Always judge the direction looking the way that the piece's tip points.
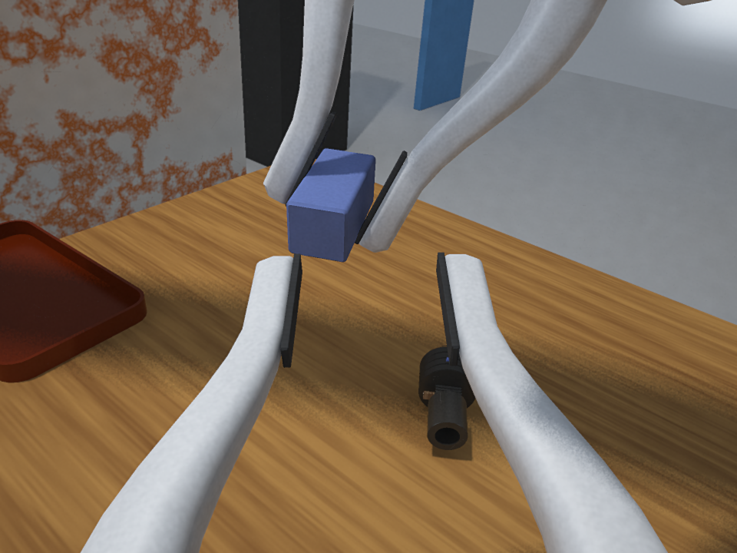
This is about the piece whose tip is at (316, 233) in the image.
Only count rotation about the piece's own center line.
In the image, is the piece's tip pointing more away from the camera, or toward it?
toward
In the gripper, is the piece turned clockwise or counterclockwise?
clockwise
